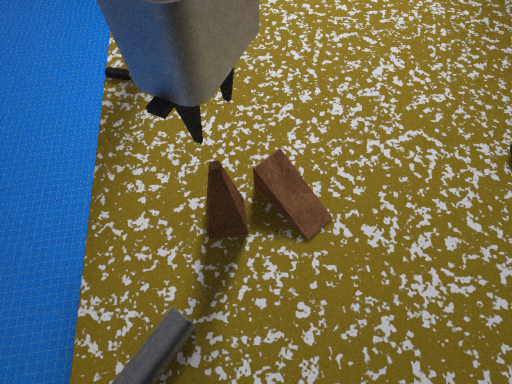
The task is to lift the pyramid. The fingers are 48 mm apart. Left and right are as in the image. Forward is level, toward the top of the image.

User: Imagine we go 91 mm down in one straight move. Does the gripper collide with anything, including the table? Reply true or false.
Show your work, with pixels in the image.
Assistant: Path of the gripper's tip: (213, 119) to (224, 174)
Height above the table: 148 mm to 57 mm
After 34 mm, a finger hits the pyramid at (208, 164).
Answer: true
